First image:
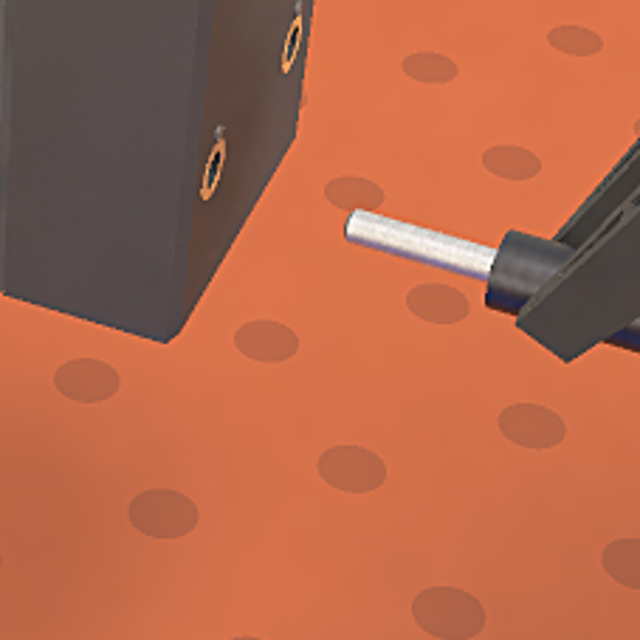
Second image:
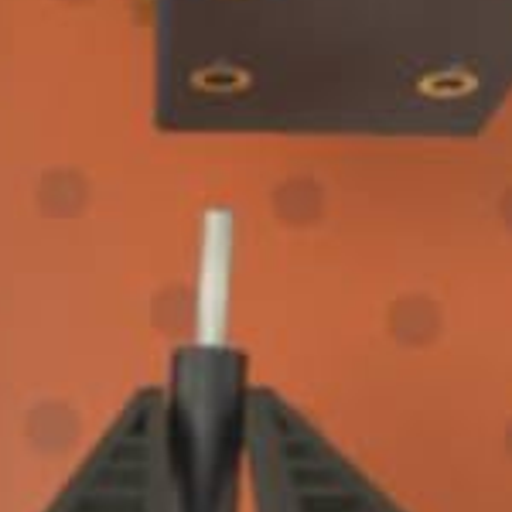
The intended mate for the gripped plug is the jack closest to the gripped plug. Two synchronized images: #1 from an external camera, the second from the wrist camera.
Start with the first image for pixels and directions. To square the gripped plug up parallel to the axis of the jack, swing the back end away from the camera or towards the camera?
Away
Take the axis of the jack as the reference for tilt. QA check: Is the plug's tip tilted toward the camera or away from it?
The tip is tilted 5° away from the camera.
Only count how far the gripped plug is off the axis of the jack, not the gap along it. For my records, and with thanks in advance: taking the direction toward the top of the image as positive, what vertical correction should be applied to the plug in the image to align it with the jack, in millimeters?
+1.9 mm
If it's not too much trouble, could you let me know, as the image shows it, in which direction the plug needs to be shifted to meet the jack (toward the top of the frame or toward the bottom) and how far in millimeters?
Toward the top of the frame, 1.9 mm
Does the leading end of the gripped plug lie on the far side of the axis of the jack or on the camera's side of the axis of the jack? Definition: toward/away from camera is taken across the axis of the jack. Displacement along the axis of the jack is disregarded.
Far side
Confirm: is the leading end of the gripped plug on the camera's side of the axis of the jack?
No
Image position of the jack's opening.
(213, 169)
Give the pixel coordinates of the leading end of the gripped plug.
(348, 224)
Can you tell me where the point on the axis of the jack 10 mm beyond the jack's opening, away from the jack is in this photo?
(295, 192)
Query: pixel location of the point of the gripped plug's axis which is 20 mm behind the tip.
(516, 273)
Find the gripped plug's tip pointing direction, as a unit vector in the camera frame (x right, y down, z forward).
[-0.88, -0.29, 0.37]
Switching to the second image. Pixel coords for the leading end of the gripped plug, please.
(219, 211)
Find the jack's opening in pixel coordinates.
(220, 79)
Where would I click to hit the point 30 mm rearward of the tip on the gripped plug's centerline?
(203, 453)
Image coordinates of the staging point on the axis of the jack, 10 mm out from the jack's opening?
(221, 154)
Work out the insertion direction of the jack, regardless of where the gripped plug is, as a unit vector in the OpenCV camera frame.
[0.00, -0.97, 0.24]
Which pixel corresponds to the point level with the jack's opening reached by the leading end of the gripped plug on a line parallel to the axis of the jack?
(218, 86)
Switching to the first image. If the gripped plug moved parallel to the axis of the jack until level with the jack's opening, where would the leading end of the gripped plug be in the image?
(211, 185)
